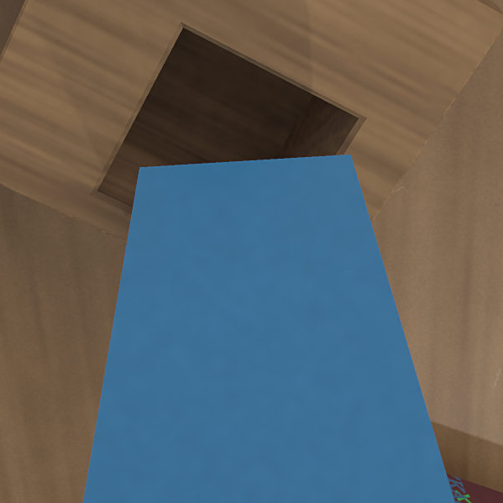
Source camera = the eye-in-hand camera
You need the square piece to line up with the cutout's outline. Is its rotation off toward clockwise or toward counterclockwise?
It's off toward counterclockwise.
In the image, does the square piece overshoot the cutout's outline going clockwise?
No.
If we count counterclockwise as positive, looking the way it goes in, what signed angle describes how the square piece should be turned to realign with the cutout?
-32°
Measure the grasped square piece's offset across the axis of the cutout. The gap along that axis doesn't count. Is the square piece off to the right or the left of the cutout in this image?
The right
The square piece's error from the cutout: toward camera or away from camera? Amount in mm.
Away from camera, 12 mm.
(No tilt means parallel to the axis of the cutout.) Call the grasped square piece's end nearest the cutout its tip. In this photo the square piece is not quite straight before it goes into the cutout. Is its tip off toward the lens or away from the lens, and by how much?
Toward the lens, 2°
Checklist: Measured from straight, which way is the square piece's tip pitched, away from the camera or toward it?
The tip is pitched 2° toward the camera.
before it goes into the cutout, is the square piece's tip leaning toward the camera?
yes
